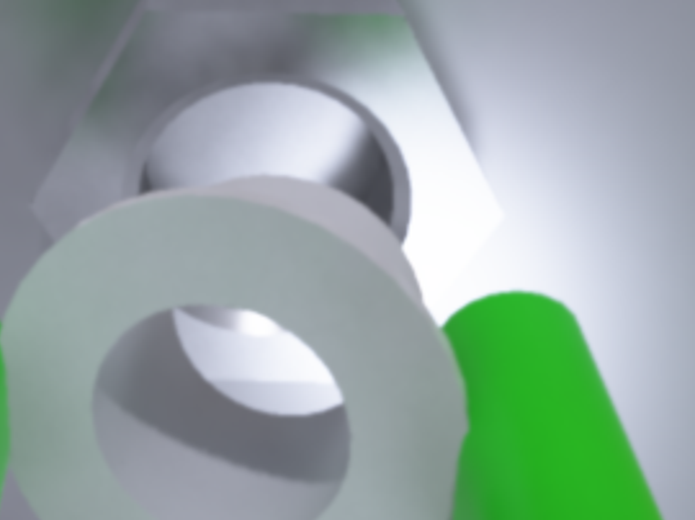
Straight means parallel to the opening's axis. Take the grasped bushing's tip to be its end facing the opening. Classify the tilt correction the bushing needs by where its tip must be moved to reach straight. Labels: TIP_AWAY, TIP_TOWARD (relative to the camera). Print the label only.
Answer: TIP_TOWARD
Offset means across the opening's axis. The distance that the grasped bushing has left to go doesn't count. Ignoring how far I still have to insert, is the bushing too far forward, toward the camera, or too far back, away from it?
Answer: It's too far forward.
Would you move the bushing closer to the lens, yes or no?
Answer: No
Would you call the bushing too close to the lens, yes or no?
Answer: Yes
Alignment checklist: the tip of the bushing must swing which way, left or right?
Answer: left
